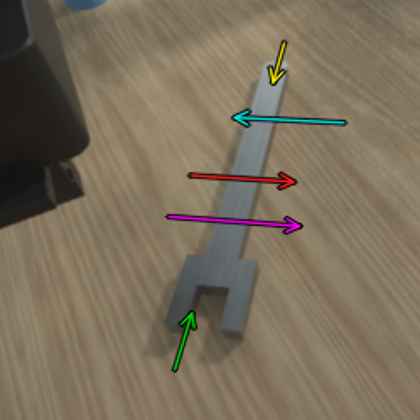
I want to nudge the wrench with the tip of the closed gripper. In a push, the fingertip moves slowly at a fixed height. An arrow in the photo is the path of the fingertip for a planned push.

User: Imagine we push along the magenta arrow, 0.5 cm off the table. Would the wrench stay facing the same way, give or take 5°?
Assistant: No.
